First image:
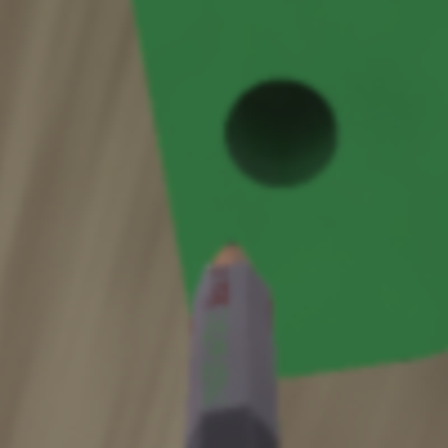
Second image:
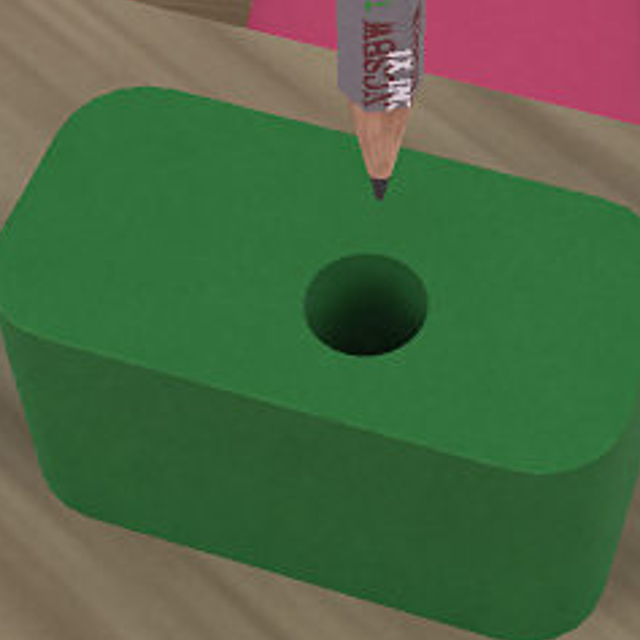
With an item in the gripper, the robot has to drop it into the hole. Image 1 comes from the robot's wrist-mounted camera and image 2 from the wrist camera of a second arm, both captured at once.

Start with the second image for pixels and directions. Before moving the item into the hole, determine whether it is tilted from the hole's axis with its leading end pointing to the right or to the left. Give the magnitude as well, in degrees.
Left, 1°
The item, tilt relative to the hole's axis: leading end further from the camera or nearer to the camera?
Nearer
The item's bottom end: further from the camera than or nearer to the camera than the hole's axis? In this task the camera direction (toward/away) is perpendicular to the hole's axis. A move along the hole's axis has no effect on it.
Nearer
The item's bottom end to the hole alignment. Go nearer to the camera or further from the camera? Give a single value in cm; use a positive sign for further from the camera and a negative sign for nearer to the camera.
0.65
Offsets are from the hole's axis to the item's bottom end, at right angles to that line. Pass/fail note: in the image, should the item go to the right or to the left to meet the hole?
To the left
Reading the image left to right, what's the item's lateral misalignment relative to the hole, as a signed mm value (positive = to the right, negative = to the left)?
+1.8 mm
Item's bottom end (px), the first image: (232, 243)
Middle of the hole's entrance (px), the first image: (281, 133)
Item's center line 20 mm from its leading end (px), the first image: (231, 309)
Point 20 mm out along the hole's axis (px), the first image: (277, 181)
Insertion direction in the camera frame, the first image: [0.04, -0.26, 0.96]
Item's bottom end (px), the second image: (379, 197)
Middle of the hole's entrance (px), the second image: (365, 304)
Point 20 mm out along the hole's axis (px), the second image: (361, 192)
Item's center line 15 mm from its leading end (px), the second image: (380, 92)
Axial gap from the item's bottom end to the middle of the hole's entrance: 2.74 cm
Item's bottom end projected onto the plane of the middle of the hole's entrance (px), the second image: (383, 352)
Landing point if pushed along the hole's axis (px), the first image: (242, 171)
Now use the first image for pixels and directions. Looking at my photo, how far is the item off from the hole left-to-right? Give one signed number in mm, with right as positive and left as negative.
-4.3 mm
